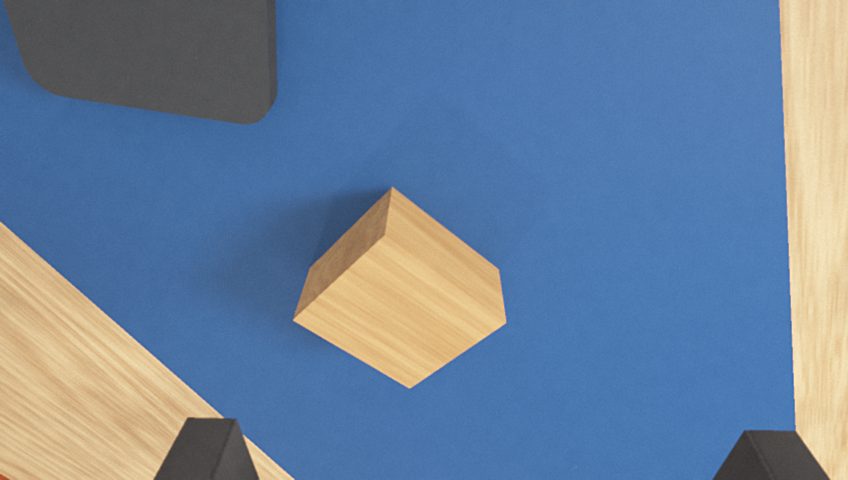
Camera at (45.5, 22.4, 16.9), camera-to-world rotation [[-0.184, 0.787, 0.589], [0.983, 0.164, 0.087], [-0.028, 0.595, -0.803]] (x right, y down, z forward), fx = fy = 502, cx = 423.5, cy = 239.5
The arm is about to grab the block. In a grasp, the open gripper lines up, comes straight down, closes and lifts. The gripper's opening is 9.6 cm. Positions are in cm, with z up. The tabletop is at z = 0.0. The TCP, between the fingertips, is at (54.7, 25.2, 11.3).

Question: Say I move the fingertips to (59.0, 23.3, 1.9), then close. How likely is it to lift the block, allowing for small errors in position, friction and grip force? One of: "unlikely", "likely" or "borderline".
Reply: likely
